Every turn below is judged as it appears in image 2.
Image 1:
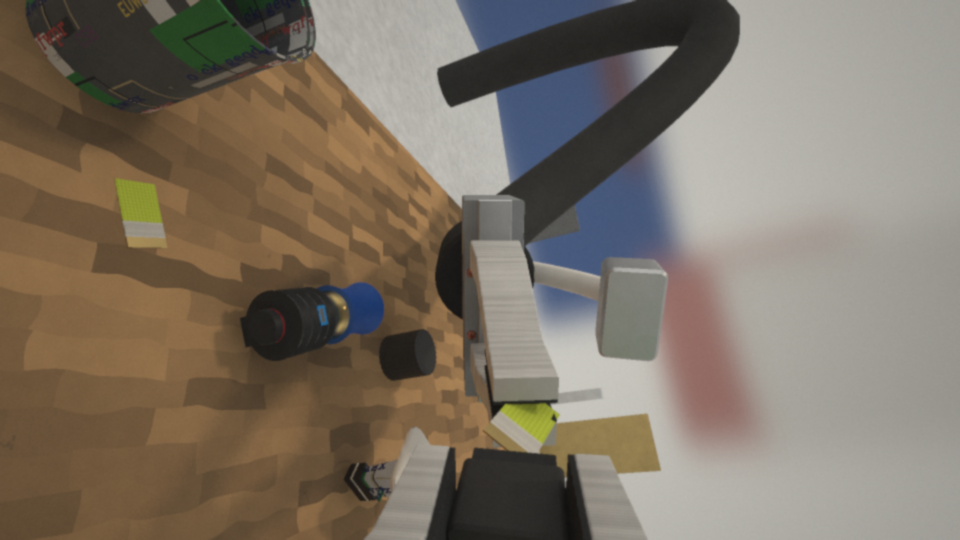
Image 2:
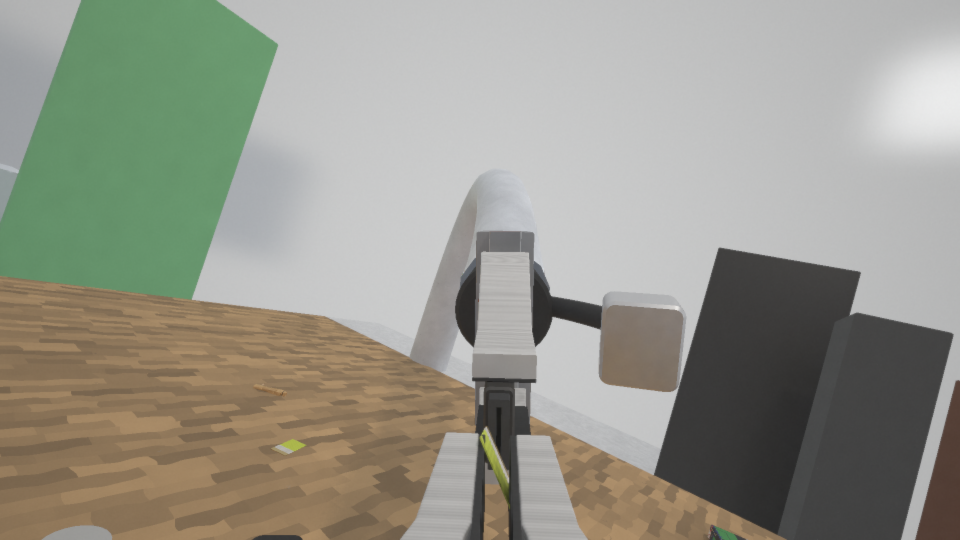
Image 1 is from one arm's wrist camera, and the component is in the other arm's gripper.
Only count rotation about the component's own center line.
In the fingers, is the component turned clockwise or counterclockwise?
counterclockwise
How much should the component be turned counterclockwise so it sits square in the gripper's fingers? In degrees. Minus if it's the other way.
-26
